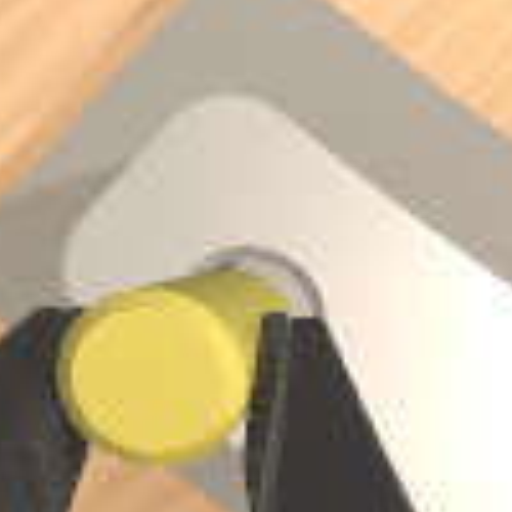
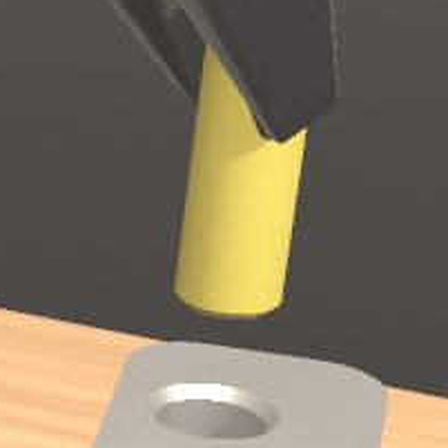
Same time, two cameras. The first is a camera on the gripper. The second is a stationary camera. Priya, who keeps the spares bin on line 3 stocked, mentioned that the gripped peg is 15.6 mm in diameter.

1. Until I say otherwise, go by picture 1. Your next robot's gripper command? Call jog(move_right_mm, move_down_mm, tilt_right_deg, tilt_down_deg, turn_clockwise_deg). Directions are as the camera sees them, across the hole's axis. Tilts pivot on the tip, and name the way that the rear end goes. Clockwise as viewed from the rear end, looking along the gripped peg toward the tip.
jog(-0.1, -0.1, 0, 0, 0)
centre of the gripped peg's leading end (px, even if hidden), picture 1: (230, 330)
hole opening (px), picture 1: (248, 318)
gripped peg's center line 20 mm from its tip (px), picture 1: (204, 346)
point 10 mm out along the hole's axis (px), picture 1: (238, 324)
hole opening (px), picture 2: (212, 410)
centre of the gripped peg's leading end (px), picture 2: (226, 303)
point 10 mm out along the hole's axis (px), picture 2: (220, 351)
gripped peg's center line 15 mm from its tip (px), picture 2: (239, 210)
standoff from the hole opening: 0.018 m
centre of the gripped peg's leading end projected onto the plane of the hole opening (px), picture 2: (211, 411)
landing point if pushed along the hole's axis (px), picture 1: (249, 319)
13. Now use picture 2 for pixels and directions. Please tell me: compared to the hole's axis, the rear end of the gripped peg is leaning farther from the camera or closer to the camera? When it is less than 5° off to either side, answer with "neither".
neither
